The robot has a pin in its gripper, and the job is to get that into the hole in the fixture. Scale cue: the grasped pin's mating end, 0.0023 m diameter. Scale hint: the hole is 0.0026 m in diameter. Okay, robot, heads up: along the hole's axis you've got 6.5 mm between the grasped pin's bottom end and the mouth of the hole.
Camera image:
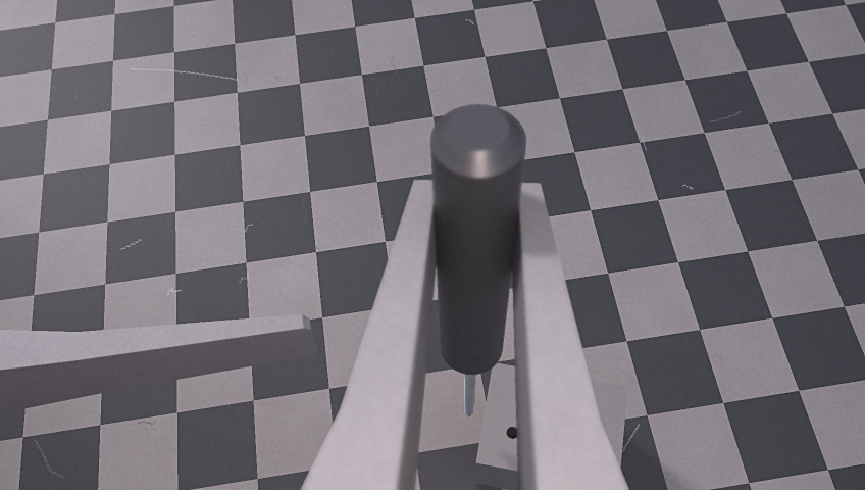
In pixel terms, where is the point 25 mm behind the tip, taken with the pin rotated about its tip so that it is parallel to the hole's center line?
(470, 384)
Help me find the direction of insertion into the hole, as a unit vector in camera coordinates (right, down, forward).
[0.03, 0.43, 0.90]
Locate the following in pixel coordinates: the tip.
(469, 416)
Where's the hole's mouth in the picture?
(512, 432)
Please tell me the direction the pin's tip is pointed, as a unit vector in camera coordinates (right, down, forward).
[0.03, 0.54, 0.84]
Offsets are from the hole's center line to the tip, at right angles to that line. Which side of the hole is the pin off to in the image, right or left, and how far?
Left, 9 mm
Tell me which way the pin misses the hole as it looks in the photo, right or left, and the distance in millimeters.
Left, 9 millimeters
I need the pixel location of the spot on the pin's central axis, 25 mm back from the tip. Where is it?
(470, 366)
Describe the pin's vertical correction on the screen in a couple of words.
Move it down
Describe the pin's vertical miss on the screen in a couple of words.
Too far up
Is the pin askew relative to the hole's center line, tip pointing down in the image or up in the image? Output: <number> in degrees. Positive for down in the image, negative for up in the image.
8
